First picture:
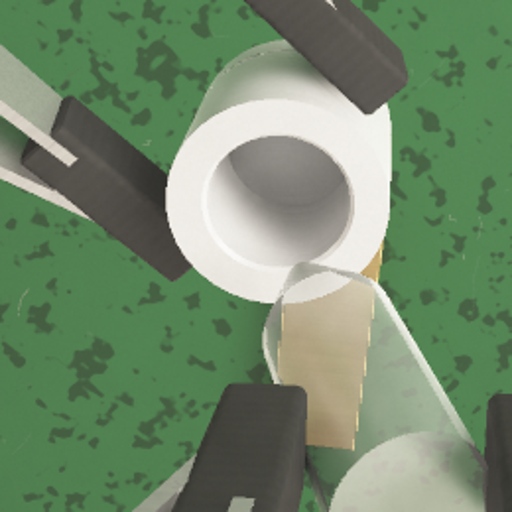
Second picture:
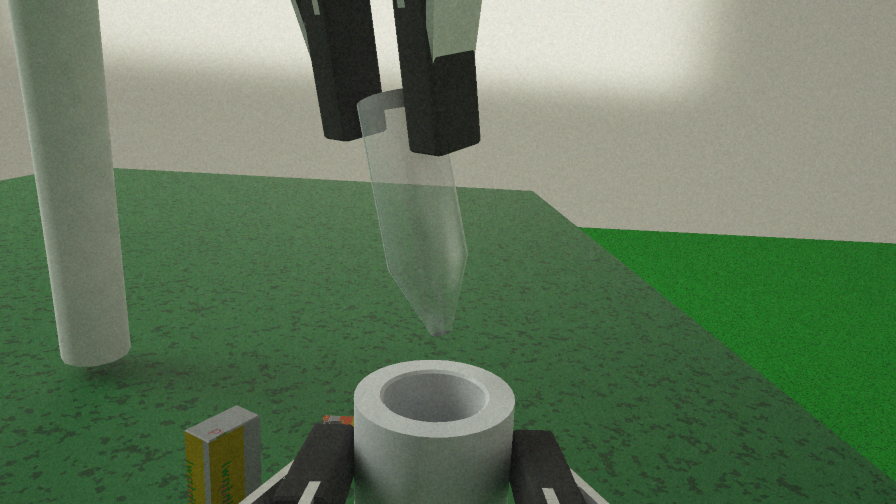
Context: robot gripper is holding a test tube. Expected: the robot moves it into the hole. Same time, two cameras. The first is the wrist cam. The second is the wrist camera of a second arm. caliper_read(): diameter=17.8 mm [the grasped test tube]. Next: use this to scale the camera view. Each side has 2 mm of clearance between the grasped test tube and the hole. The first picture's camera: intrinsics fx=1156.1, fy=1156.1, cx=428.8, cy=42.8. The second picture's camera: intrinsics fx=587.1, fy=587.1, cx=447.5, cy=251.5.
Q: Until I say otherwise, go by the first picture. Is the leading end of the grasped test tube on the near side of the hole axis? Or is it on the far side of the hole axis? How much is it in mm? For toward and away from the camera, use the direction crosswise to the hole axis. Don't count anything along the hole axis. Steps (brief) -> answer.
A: The first picture: tip at [303, 275], hole at [278, 204]
The second picture: tip at [441, 333], hole at [434, 393]
Let g be the gap along the axis, d the offset away from the first picture's camera, and s the offset to the right in the first picture
s ≈ 5.6 mm
In the first picture it looks 9.1 mm out along the axis: 0.43 g + 0.9 d - 0.03 s = 9.1
In the second picture it looks 12.8 mm out along the axis: 0.89 g + 0.28 d + 0.37 s = 12.8
Solving: g = 10.4 mm, d = 5.3 mm
Answer: 5.3 mm to the far side
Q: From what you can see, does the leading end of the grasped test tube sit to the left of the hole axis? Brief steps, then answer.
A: Tip at [303, 275], hole at [278, 204]
Gap along the axis ≈ 10.5 mm
Pushed straight in, it lands at [308, 242]
Its miss has a component of 36.9 px right
Scale that way ≈ 6.62 px/mm
Offset = 36.9 / 6.62 = 5.6 mm
Answer: no
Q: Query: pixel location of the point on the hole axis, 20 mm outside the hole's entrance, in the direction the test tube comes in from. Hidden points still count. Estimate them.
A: [263, 267]
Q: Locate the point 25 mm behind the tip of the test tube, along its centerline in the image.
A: [346, 368]
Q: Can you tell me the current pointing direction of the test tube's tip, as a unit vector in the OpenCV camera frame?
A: [-0.32, -0.28, 0.91]
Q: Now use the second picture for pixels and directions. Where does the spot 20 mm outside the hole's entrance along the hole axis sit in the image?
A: [437, 303]
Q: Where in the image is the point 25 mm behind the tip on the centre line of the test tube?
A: [420, 220]
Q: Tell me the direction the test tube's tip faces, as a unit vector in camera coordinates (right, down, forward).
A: [0.18, 0.98, 0.04]
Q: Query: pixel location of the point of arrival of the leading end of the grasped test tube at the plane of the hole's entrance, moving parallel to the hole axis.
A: [439, 377]
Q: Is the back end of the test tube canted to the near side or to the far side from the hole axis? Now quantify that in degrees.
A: 12° to the far side
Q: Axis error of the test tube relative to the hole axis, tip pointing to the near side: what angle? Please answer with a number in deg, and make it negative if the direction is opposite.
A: 12
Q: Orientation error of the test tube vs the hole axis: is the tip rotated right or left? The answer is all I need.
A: right
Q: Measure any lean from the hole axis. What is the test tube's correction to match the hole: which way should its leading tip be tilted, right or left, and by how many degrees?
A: Left, 12 degrees
